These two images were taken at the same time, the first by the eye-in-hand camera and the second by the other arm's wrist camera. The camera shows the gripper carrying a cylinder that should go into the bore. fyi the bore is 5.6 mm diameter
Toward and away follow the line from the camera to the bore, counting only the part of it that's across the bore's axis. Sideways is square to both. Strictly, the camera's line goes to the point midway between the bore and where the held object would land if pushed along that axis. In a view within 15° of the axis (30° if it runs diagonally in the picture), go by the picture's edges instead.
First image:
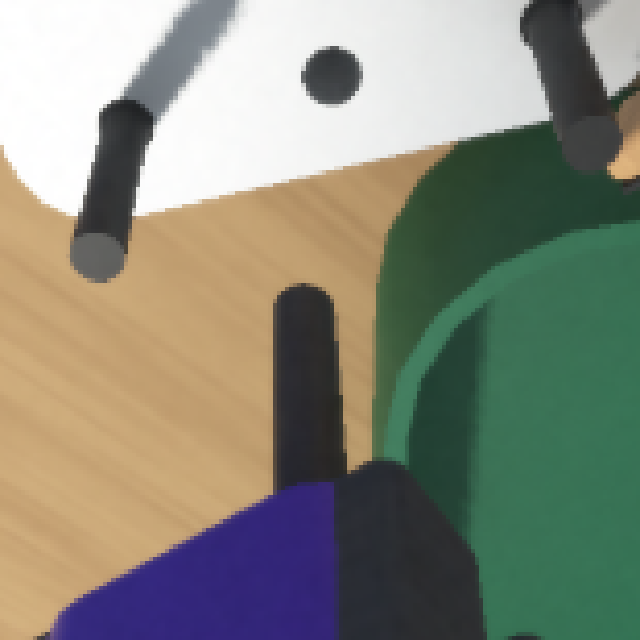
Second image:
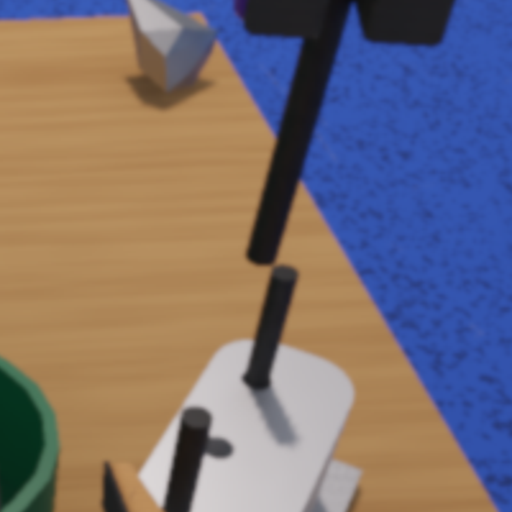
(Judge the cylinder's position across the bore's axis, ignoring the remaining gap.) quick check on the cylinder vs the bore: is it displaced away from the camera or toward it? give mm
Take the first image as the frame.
away from the camera, 1.7 mm
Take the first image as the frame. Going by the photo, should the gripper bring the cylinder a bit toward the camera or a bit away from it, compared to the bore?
A bit toward the camera, 1.7 mm.
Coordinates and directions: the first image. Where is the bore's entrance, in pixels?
(332, 76)
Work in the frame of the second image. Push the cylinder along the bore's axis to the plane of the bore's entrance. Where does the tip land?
(217, 435)
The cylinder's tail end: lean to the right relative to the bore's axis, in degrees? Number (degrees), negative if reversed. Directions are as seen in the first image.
1
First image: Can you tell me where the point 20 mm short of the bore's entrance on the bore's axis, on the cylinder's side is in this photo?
(335, 177)
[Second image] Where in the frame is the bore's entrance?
(217, 447)
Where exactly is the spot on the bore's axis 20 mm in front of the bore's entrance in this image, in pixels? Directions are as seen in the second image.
(239, 359)
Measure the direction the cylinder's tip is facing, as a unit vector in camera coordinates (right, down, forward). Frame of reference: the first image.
[0.01, -0.63, 0.78]
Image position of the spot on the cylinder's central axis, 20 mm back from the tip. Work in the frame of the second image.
(294, 137)
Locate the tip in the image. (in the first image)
(303, 311)
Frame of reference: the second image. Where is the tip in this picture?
(260, 257)
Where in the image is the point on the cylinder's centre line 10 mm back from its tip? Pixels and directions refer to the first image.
(306, 385)
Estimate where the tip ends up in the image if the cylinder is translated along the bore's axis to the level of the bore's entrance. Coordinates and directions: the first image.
(304, 95)
